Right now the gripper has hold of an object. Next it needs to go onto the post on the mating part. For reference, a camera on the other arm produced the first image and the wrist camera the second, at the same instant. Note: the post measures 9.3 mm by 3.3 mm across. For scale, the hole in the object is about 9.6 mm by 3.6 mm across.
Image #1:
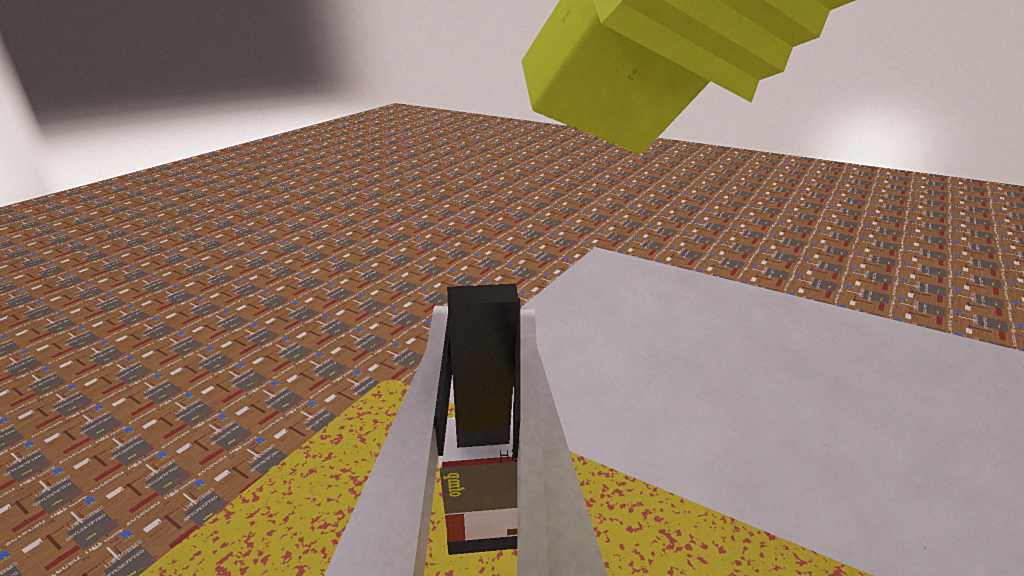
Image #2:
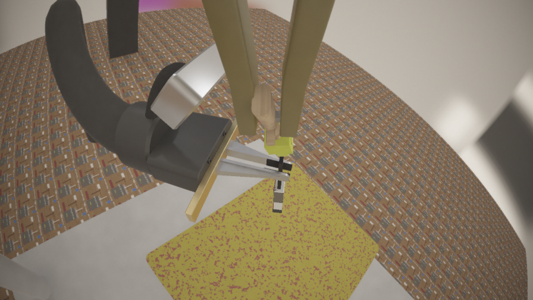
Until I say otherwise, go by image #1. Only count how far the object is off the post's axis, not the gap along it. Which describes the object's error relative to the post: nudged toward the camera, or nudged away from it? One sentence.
It's nudged away from the camera.
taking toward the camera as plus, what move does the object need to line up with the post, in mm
+2.8 mm
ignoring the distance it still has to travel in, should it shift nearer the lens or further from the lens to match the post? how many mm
nearer the lens, 2.8 mm
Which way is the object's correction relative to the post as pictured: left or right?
Left
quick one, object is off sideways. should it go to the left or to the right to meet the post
to the left
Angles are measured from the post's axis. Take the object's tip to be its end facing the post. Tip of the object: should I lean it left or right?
Right.
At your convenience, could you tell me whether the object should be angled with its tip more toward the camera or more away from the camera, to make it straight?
Toward
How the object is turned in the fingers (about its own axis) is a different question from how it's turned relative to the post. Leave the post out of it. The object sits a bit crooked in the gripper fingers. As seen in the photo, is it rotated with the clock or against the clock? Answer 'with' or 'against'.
against
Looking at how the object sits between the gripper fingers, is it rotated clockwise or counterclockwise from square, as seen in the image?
Counterclockwise
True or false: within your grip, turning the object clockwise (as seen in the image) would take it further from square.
False
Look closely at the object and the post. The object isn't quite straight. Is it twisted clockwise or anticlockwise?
anticlockwise
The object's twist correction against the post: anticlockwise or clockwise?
The twist correction is clockwise.
